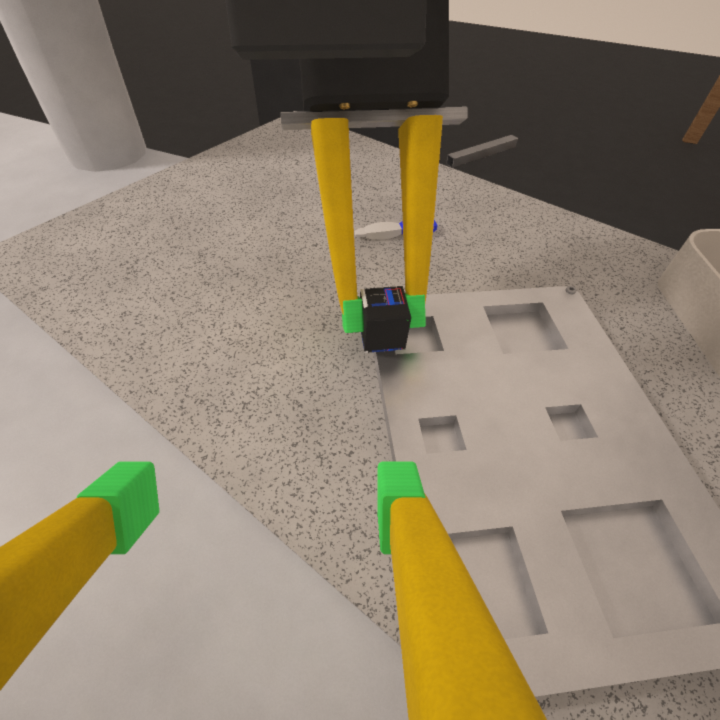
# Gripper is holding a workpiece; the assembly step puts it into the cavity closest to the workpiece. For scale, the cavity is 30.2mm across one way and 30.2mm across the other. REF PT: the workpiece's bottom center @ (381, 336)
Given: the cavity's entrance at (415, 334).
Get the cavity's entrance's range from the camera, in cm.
27.6 cm
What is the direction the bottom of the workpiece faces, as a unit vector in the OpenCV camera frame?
[-0.03, 0.59, 0.81]
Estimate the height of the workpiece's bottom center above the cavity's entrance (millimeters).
1
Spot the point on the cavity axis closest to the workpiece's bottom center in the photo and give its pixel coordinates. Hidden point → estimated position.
(415, 333)
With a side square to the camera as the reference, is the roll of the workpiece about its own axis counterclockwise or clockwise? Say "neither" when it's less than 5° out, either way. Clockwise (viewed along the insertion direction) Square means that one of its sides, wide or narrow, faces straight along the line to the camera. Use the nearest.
Counterclockwise
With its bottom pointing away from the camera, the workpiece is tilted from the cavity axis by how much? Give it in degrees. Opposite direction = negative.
3
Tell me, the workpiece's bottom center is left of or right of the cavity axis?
Left
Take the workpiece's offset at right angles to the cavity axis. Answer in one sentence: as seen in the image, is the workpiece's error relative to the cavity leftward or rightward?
Its error is leftward.
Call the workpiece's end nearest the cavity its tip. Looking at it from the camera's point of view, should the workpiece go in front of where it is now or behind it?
behind
